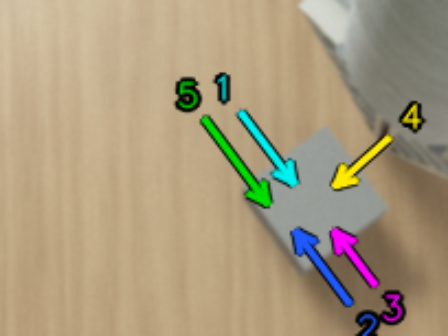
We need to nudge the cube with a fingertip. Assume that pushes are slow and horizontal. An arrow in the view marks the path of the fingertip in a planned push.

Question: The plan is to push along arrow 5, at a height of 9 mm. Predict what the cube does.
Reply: It slides, and turns counterclockwise by about 20° (seen from above).
